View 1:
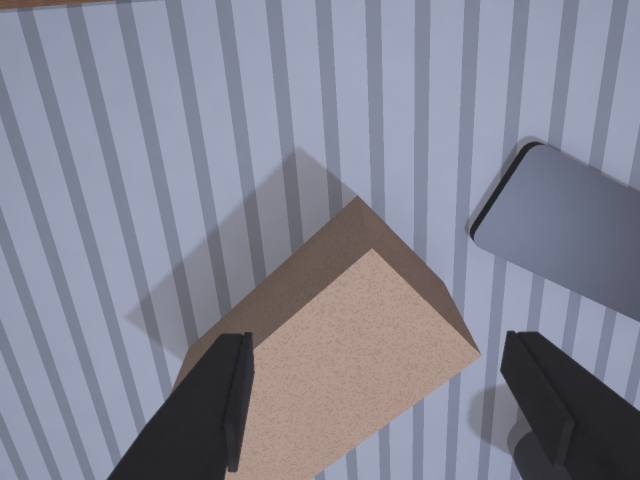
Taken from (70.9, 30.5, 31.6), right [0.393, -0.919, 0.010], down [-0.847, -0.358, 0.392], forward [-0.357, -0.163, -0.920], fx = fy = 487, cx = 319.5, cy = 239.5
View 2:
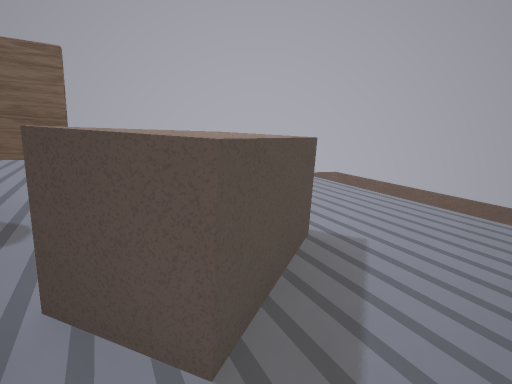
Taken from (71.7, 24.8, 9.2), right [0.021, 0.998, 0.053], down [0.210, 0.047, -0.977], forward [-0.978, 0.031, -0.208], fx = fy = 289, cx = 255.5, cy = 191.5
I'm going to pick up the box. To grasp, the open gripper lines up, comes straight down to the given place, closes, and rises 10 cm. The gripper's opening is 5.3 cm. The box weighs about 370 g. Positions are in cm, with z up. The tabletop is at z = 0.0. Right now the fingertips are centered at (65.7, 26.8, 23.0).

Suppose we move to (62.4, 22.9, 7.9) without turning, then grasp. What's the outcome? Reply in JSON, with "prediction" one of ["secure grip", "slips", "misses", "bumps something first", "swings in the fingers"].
{"prediction": "slips"}
